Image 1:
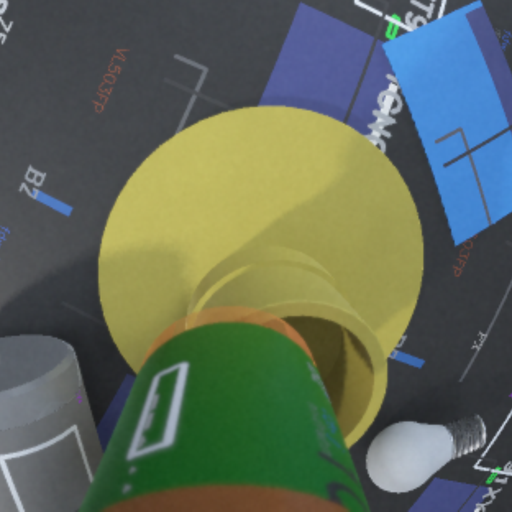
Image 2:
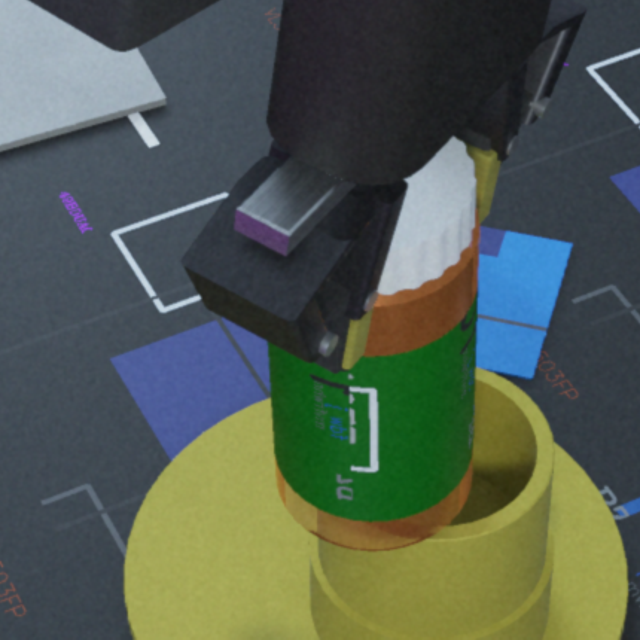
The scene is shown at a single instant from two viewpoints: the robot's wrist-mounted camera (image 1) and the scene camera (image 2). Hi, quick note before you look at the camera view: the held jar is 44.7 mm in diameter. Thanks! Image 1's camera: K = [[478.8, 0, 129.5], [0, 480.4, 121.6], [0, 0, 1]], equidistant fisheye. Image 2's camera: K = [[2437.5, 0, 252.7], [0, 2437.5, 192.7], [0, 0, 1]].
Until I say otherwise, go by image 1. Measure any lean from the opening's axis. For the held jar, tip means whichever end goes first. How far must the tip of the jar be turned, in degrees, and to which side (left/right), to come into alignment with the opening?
2.1 degrees, left

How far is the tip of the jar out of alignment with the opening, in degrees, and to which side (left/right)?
2.1 degrees, right

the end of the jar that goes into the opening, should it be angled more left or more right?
left

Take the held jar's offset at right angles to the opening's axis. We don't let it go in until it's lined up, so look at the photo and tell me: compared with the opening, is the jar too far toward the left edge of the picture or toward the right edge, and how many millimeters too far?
Toward the left edge, 14.9 mm

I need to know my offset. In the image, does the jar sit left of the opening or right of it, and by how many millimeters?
Left of it, 14.9 mm

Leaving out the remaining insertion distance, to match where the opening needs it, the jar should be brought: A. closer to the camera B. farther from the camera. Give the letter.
B
